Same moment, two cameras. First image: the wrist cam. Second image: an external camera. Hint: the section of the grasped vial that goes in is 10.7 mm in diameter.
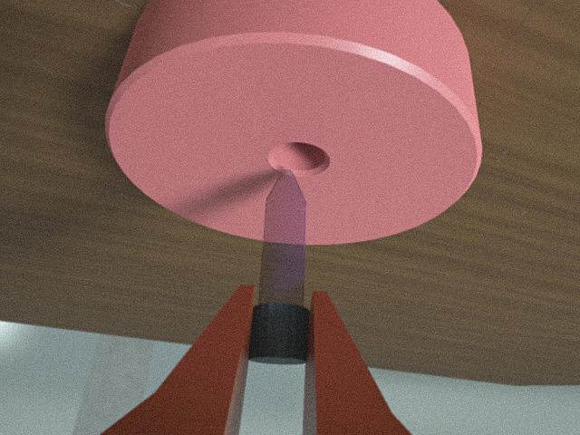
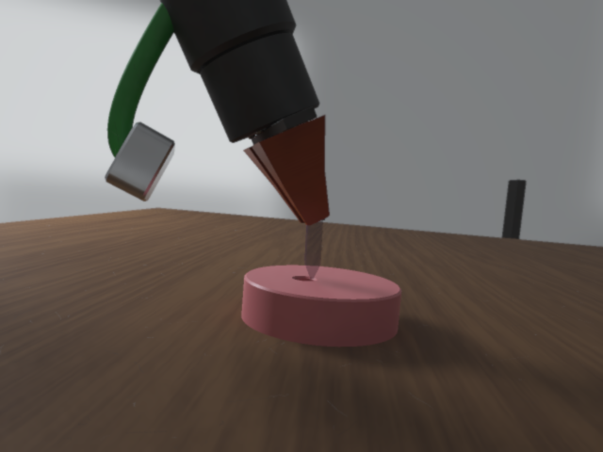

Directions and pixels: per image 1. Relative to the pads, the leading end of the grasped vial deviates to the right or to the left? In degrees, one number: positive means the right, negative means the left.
-2
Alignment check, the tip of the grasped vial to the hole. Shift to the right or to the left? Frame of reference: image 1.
right
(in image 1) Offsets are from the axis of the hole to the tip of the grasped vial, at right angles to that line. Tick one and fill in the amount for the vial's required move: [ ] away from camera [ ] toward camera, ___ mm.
Toward camera, 4.2 mm
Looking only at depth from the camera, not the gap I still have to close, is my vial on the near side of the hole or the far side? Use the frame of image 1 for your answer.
It's on the far side.
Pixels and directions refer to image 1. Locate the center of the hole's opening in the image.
(298, 160)
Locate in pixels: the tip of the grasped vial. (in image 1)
(287, 171)
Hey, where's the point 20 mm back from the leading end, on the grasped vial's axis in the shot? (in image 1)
(284, 237)
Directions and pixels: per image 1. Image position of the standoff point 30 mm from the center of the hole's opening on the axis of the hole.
(290, 267)
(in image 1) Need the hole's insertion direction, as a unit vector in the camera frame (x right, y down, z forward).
[0.08, -0.90, 0.42]
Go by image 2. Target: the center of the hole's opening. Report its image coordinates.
(304, 278)
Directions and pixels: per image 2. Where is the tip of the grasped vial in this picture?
(311, 277)
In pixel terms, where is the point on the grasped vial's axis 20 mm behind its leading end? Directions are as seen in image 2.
(313, 247)
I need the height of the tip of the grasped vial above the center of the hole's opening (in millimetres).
1.1
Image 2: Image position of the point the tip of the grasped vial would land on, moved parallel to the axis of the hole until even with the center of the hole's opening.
(311, 279)
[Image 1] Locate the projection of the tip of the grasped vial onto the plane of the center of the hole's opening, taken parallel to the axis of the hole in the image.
(287, 168)
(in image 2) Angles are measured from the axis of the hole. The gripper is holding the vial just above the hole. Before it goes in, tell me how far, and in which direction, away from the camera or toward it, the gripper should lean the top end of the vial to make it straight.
2 degrees, toward the camera
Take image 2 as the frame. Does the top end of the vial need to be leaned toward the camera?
Yes
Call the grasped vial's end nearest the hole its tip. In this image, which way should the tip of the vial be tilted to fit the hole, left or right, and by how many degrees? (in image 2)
Left, 2 degrees
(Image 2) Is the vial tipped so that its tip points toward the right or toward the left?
Its tip points toward the right.
